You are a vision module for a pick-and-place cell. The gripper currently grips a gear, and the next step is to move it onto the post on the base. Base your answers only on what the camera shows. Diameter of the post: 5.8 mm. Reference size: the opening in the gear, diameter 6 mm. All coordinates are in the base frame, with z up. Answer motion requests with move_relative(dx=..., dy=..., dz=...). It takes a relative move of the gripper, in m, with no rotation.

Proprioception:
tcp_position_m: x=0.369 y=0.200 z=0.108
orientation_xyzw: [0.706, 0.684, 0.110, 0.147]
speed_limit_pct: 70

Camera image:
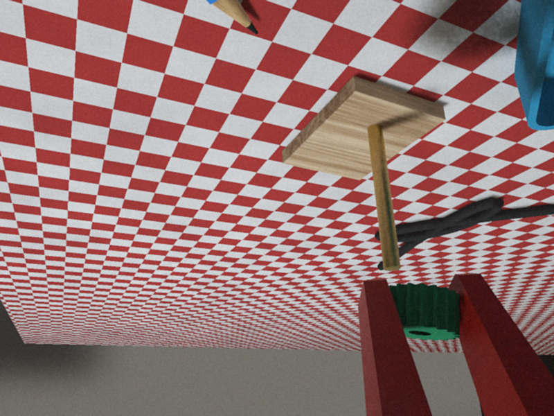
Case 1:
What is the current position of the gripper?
x=0.369 y=0.200 z=0.108
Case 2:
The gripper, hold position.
move_relative(dx=0.000, dy=0.000, dz=0.000)
